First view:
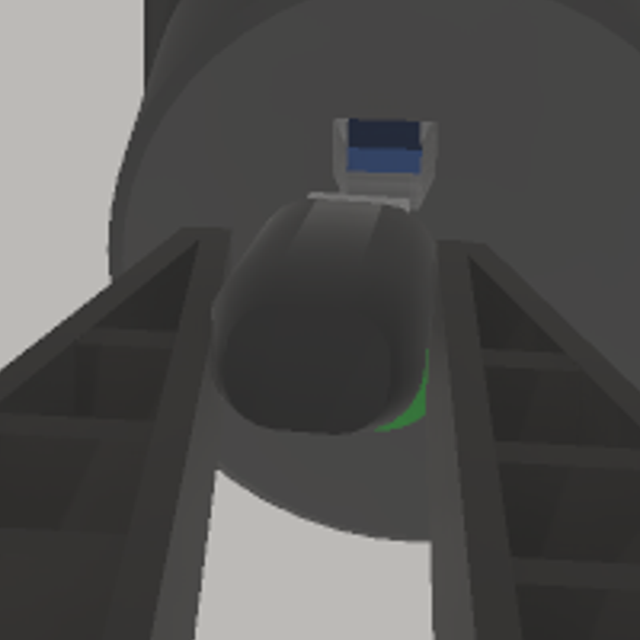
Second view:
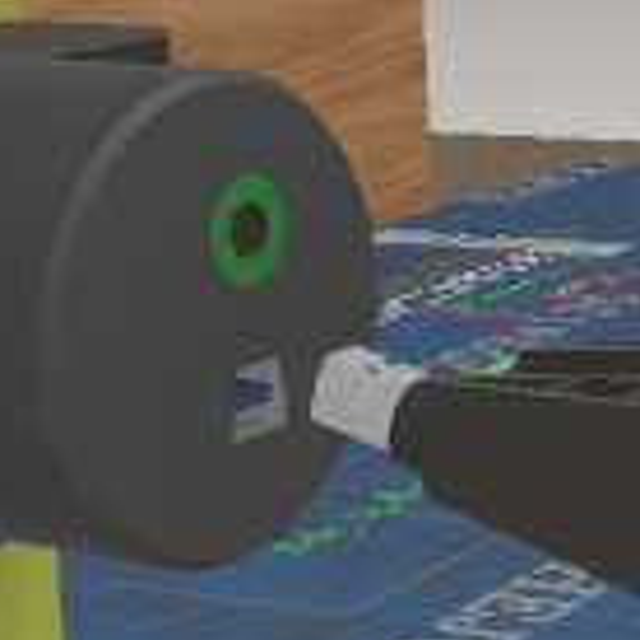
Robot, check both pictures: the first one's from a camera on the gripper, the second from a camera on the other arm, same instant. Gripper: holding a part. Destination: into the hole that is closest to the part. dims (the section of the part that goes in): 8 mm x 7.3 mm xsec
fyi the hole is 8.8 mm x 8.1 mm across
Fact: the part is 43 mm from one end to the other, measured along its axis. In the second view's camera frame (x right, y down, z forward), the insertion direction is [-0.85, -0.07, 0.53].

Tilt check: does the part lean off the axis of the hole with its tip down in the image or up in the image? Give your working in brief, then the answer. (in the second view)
Tip at (334, 379)
10 mm back along its center line: (407, 409)
If it were straight, that would be at (404, 388)
The difference has a component of 20.6 px down in the image
At about 9.11 px/mm, that's 20.6 / 9.11 = 2.3 mm
Its rear end leans asin(2.3 / 10) = 13° that way, so its tip points up in the image
Answer: up
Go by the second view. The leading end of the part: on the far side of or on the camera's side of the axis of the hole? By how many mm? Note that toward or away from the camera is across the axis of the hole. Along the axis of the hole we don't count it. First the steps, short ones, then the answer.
The second view: tip at (334, 379), hole at (258, 398)
The first view: tip at (357, 240), hole at (384, 164)
Let g be the gap along the axis, d the offset away from the second view's camera, and s the offset downward in the second view
s ≈ -3.1 mm
In the second view it looks 8.0 mm out along the axis: 0.76 g + 0.65 d = 8.0
In the first view it looks -2.2 mm across the axis (right is positive): -0.94 d + 0.33 s = -2.2
Solving: g = 9.5 mm, d = 1.3 mm
Answer: far side, 1.3 mm
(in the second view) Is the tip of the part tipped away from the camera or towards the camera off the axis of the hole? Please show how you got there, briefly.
If it were straight, the part would be seen about 51° from end-on
It's seen about 60° from end-on
Its rear end leans 60 - 51 = 9° away from the camera, so its tip points towards the camera
Answer: towards
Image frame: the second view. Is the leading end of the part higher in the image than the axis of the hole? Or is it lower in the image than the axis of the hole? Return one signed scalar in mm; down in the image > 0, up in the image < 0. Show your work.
Tip at (334, 379), hole at (258, 398)
Gap along the axis ≈ 9.5 mm
Pushed straight in, it lands at (269, 371)
Its miss has a component of 27.8 px up in the image
Scale that way ≈ 8.87 px/mm
Offset = 27.8 / 8.87 = 3.1 mm
Answer: -3.1
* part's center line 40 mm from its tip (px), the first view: (311, 357)
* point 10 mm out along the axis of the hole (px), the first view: (384, 213)
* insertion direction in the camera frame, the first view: [0.04, -0.27, 0.96]
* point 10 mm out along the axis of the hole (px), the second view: (327, 407)
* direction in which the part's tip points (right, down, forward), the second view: [-0.86, -0.31, 0.40]
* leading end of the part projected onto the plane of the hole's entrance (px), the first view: (358, 192)
